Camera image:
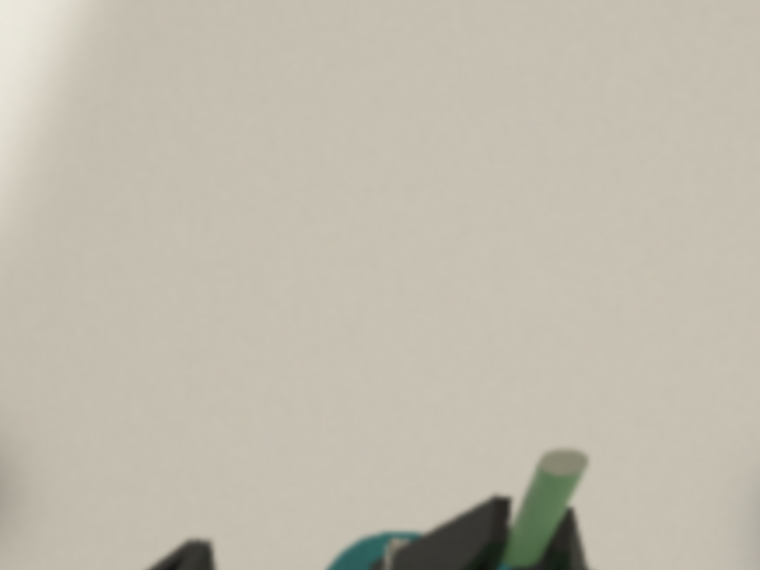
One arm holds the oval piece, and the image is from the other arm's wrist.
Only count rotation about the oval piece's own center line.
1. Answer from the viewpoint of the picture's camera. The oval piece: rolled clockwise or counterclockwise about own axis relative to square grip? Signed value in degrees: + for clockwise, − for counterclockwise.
-15

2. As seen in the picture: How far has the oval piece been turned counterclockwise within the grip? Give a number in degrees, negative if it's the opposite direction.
15

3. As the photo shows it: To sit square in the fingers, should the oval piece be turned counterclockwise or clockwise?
clockwise
